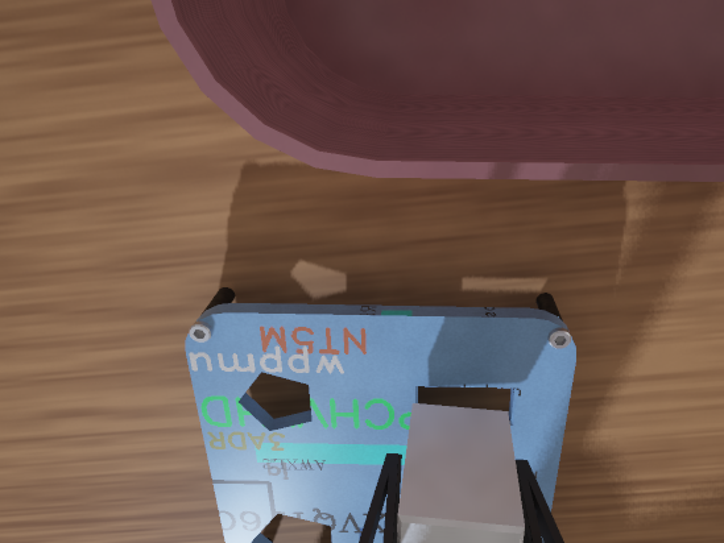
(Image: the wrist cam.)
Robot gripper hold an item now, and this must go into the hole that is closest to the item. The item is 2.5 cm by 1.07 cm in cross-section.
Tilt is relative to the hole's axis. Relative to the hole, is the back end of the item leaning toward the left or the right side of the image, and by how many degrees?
Toward the left side, 3 degrees
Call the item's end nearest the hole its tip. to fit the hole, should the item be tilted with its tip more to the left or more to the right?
left
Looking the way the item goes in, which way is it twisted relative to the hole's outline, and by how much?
Clockwise, 2°
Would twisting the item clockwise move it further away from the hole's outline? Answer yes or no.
Yes
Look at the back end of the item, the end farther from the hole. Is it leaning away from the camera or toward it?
Toward it
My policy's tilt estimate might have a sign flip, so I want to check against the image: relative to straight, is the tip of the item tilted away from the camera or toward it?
The tip is tilted away from the camera.
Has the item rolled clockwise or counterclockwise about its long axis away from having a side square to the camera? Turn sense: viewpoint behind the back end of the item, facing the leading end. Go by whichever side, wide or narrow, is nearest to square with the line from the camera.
clockwise
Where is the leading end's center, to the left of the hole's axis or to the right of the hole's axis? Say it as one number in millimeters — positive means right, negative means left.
-2
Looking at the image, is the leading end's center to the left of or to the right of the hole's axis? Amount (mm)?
left, 2 mm
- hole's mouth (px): (465, 406)
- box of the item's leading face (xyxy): [414, 404, 504, 440]
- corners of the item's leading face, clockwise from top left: (415, 404), (504, 411), (500, 440), (414, 432)
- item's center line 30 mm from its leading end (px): (458, 515)
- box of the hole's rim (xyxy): [417, 387, 515, 423]
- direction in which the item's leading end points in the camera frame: [0.07, -0.30, 0.95]
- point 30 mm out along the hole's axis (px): (474, 502)
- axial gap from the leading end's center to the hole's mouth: 6 mm
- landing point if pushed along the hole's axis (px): (457, 406)
